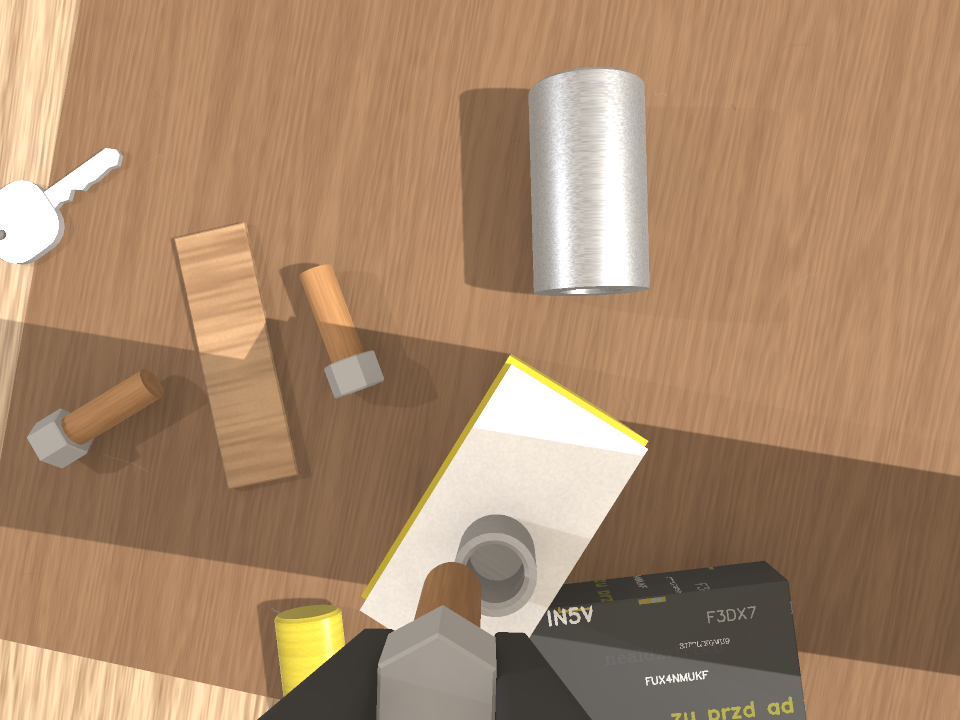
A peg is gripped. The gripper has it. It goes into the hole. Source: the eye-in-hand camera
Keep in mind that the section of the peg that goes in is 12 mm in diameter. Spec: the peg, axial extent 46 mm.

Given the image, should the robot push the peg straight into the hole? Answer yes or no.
No. Swing the peg's rear end 2° left, pivoting on its tip. Move the peg 8.1 mm right and 3.8 mm closer to the camera. Then slide it straight in.
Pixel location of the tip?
(452, 591)
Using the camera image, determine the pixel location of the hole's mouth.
(494, 574)
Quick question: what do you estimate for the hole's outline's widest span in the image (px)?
60 px
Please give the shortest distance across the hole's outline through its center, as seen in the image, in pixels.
59 px
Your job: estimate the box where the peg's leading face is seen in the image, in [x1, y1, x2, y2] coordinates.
[422, 562, 481, 620]
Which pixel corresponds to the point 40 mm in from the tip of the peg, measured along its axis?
(438, 683)
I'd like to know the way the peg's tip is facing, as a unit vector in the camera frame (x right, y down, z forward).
[0.01, -0.01, 1.00]
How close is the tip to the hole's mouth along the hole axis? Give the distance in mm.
3.5 mm
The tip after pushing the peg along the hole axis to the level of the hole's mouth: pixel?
(453, 585)
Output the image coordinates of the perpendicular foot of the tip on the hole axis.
(494, 580)
